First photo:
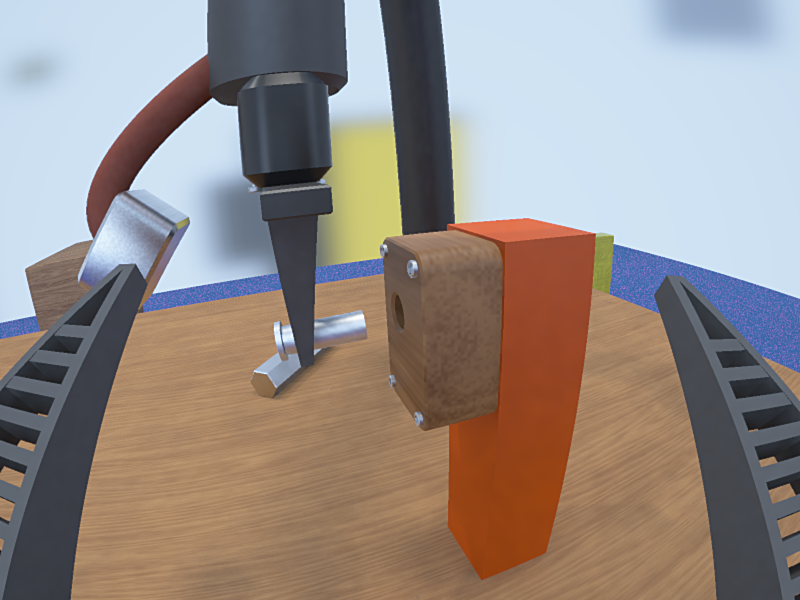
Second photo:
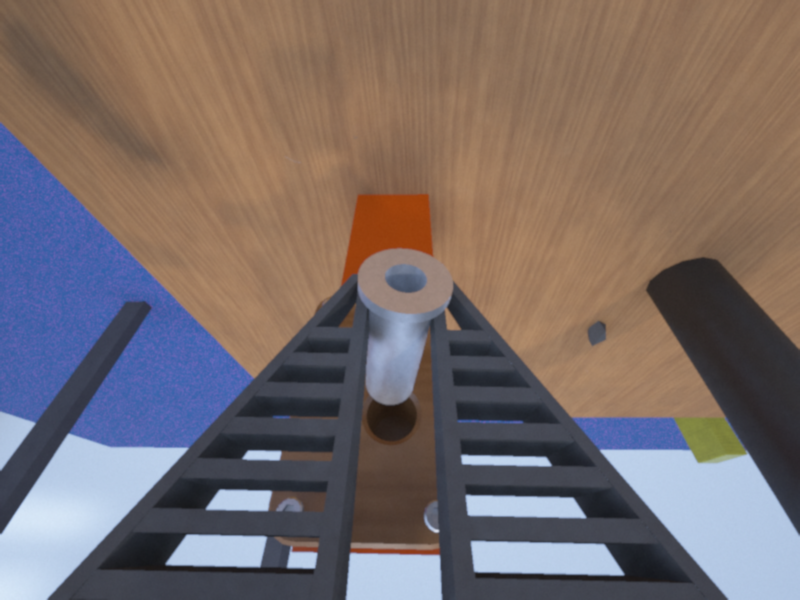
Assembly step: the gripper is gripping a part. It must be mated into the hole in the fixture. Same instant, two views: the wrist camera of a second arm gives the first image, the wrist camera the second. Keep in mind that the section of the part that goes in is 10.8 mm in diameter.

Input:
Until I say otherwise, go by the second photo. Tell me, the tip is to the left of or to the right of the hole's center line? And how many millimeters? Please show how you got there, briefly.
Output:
Tip at (389, 381), hole at (391, 413)
Gap along the axis ≈ 12.9 mm
Pushed straight in, it lands at (391, 402)
Its miss has a component of 1.3 px to the right
Scale that way ≈ 3.88 px/mm
Offset = 1.3 / 3.88 = 0.3 mm
Answer: right, 0.3 mm
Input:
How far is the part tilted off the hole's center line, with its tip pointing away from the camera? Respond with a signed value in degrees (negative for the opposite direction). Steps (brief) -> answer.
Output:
If it were straight, the part would be seen about 24° from end-on
It's seen about 29° from end-on
Its tail end leans 29 - 24 = 5° further from the camera, so its tip points nearer to the camera
Answer: -5
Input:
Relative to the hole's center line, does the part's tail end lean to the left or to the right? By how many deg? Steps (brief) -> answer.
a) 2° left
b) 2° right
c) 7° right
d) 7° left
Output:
Tip at (389, 381)
30 mm back along its center line: (404, 287)
If it were straight, that would be at (381, 298)
The difference has a component of 24.2 px to the right
At about 6.45 px/mm, that's 24.2 / 6.45 = 3.8 mm
Its tail end leans asin(3.8 / 30) = 7° that way, so its tip points to the left
Answer: c
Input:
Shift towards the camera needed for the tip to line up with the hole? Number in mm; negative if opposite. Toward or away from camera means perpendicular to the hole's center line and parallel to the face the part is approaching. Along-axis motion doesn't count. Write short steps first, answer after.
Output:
The second photo: tip at (389, 381), hole at (391, 413)
The first photo: tip at (364, 324), hole at (397, 312)
Let g be the gap along the axis, d the offset away from the second photo's camera, and s the offset to the right in the second photo
s ≈ 0.3 mm
In the second photo it looks 6.7 mm out along the axis: 0.32 g + 0.95 d - 0.01 s = 6.7
In the first photo it looks 12.7 mm out along the axis: 0.96 g + 0.06 d + 0.27 s = 12.7
Solving: g = 13.0 mm, d = 2.7 mm
Answer: +2.7
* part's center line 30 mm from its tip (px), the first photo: (284, 340)
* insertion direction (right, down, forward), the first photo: [0.95, -0.15, 0.29]
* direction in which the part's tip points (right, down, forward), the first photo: [0.97, -0.19, 0.16]
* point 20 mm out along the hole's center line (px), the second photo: (387, 379)
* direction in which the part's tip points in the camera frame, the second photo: [-0.10, 0.69, 0.72]
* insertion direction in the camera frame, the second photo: [0.02, 0.63, 0.78]
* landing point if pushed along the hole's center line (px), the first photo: (397, 319)
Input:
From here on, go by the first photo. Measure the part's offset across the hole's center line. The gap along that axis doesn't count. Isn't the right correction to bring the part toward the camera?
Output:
Yes
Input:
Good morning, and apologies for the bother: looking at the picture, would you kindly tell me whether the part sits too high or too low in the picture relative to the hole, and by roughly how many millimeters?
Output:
Too low, by 2.5 mm
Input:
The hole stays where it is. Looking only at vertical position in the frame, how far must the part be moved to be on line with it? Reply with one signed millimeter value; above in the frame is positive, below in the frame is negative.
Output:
+2.5 mm
